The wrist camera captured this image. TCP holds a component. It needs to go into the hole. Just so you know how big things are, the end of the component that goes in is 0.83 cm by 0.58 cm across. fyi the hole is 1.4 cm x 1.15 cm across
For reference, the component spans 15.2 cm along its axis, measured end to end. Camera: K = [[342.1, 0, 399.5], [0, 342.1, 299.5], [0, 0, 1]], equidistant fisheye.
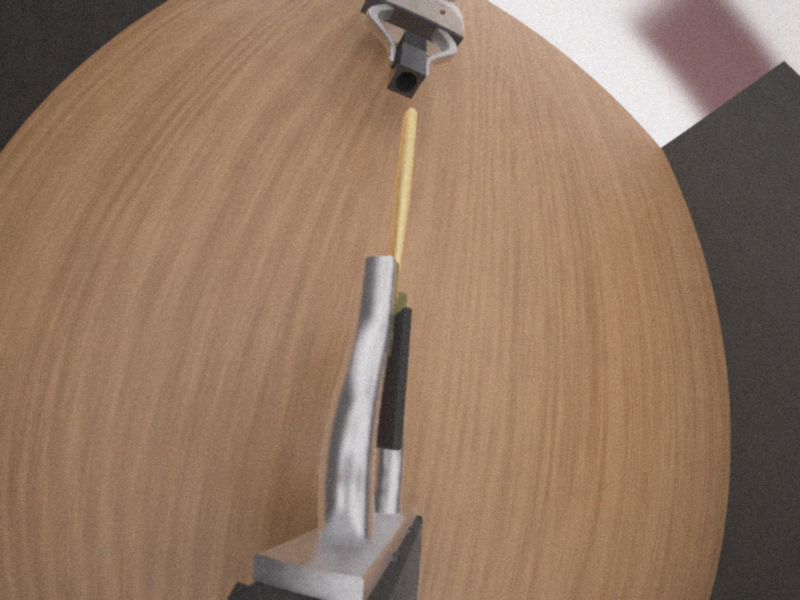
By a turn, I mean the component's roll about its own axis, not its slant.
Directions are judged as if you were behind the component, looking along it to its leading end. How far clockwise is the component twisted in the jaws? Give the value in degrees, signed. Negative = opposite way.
+30

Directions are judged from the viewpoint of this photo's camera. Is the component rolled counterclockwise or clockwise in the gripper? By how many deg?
clockwise, 30 deg
